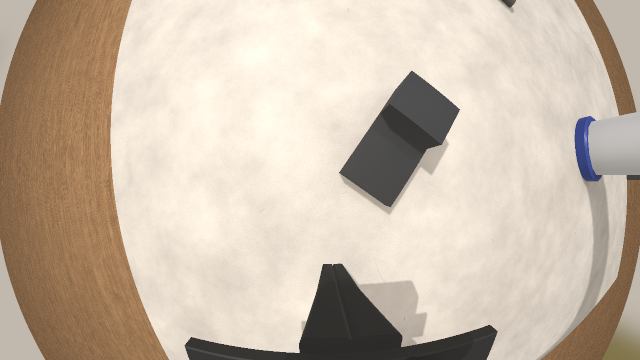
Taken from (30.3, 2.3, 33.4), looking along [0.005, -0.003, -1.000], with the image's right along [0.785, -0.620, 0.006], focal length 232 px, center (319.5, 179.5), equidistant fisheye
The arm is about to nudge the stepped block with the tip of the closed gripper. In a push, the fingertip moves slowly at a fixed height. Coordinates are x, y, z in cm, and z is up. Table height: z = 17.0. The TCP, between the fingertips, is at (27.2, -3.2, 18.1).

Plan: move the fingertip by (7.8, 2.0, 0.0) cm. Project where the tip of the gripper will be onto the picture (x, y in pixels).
(403, 177)

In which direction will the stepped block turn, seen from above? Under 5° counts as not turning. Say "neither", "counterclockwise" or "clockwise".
counterclockwise

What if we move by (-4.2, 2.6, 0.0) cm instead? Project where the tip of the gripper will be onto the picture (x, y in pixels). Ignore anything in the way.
(263, 275)

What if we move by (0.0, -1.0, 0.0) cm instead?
(340, 279)

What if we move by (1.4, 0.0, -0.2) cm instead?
(348, 257)

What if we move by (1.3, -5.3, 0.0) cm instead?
(388, 306)
